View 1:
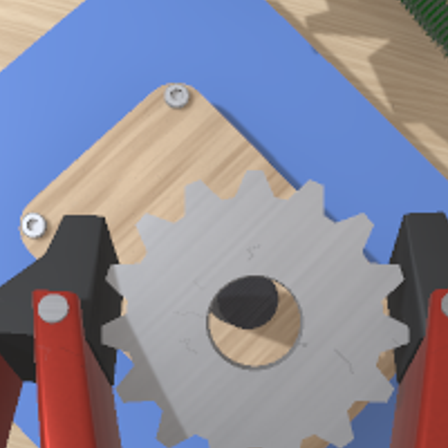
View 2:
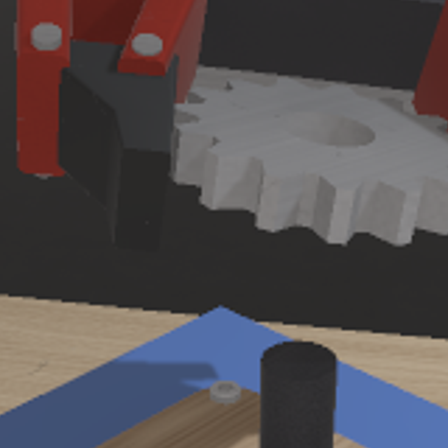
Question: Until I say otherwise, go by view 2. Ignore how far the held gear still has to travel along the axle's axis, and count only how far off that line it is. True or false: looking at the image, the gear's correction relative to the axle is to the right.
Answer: False
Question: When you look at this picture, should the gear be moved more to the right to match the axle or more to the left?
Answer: left
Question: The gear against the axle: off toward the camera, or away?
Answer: away
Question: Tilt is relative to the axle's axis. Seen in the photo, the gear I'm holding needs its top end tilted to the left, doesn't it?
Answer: Yes
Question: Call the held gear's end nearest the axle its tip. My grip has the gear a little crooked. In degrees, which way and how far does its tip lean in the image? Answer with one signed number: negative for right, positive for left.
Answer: 7.1°
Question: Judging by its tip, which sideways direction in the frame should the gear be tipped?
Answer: Right
